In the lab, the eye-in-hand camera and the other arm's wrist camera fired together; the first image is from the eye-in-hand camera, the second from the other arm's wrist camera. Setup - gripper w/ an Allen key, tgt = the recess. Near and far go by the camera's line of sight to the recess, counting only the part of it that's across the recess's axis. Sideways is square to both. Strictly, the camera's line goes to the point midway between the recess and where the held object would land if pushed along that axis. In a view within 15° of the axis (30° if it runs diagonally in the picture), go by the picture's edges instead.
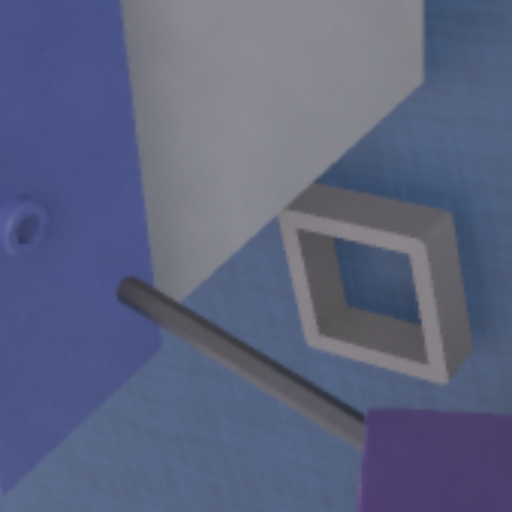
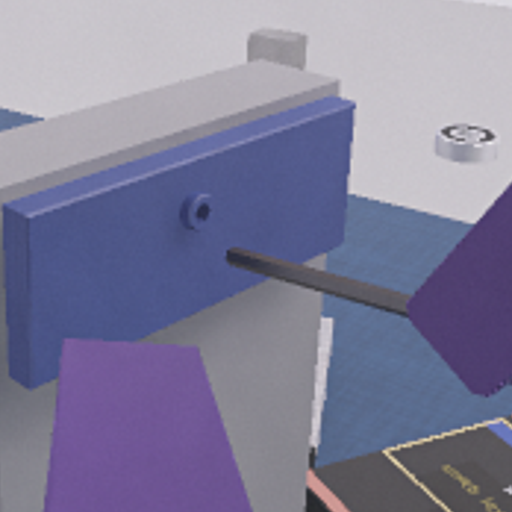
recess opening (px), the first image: [28, 229]
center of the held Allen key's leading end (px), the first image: [124, 287]
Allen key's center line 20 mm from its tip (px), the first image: [249, 363]
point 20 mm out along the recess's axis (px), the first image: [161, 288]
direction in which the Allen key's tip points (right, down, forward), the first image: [-0.79, -0.33, 0.52]
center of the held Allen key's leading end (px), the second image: [230, 255]
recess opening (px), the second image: [202, 213]
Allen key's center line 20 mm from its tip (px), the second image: [325, 282]
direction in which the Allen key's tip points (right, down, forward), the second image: [-0.65, -0.16, 0.74]
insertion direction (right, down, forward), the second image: [-0.66, -0.28, 0.70]
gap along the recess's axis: 11.9 mm
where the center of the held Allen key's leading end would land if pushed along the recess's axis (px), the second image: [181, 234]
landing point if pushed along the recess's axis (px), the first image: [49, 253]
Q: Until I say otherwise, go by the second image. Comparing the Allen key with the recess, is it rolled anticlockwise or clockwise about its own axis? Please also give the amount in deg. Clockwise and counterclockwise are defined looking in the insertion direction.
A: Hard to tell from this view: probably between 2° clockwise and 34° anticlockwise. A closer look or another angle would help.
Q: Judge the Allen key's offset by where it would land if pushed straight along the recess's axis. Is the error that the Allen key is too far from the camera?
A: No
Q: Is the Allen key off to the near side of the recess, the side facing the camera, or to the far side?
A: near
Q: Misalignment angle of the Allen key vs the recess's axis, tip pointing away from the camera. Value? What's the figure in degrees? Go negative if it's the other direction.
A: +4
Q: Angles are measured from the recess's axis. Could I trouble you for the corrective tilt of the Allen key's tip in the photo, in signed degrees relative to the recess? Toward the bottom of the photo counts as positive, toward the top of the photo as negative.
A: -6°
